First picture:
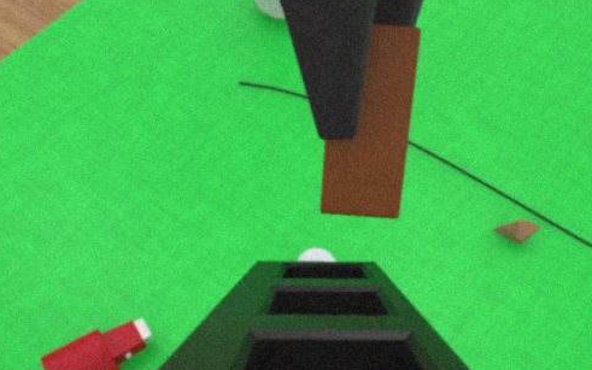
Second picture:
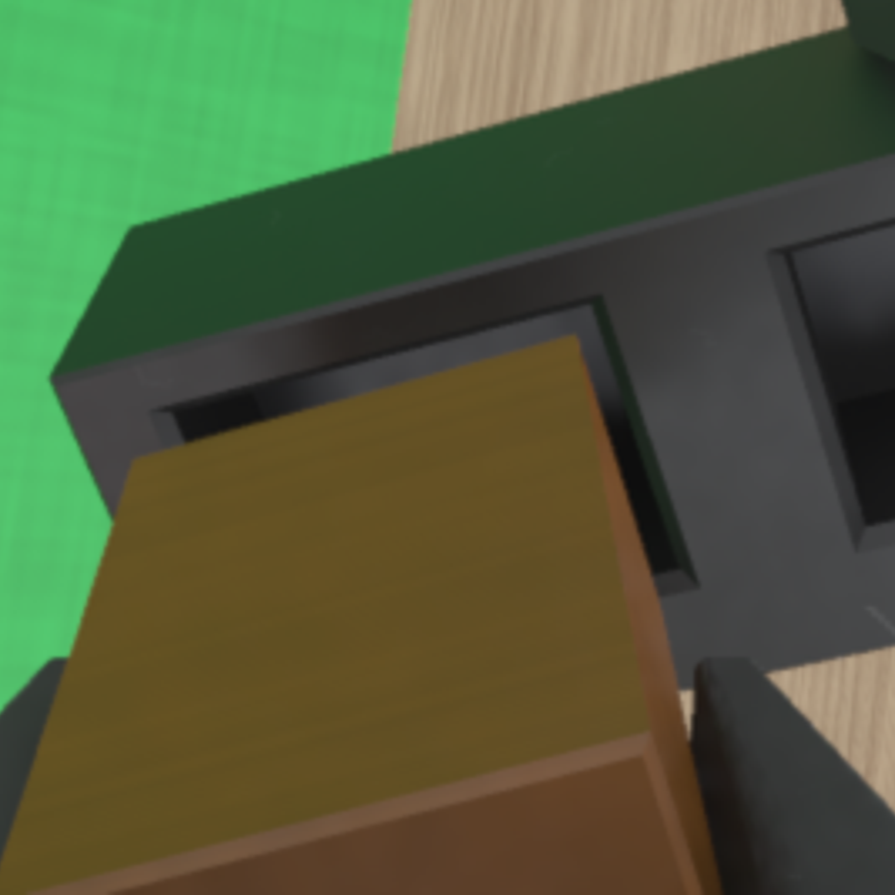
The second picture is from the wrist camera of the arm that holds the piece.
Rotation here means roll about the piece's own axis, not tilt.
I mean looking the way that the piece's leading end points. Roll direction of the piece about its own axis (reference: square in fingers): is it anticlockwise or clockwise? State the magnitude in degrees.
17 degrees anticlockwise
